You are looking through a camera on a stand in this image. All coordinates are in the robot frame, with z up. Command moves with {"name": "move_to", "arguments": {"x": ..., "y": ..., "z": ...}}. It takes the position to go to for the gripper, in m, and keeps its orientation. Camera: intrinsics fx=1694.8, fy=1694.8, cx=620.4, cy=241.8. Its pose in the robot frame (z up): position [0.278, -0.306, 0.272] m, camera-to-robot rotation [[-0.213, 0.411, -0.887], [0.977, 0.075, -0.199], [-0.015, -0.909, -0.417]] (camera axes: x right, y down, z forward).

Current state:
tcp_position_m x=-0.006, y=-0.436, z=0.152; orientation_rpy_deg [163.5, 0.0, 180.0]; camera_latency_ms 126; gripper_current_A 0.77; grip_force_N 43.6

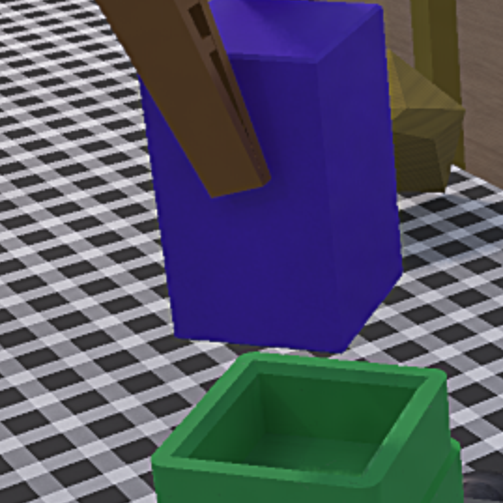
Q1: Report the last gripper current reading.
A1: 0.77 A
